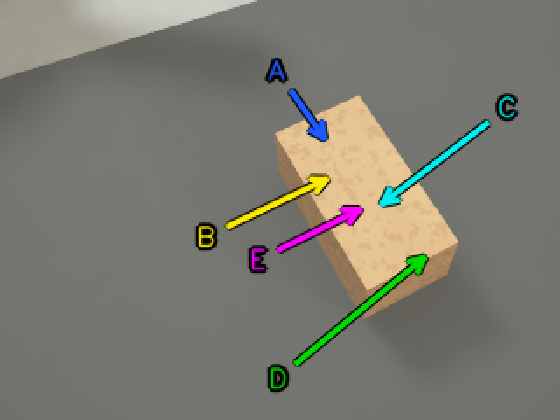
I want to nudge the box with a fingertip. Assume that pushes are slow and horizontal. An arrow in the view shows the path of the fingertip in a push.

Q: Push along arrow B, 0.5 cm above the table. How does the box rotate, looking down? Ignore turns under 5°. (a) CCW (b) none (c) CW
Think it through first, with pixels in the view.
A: The push goes from [228, 225] to [326, 179].
In the view, it goes mostly right.
The center of mass is at [360, 204]. Projected to the push's height, it's at [359, 216].
The push's line passes above the center of mass.
Pushing right, above the center of mass, turns it clockwise.
Answer: c
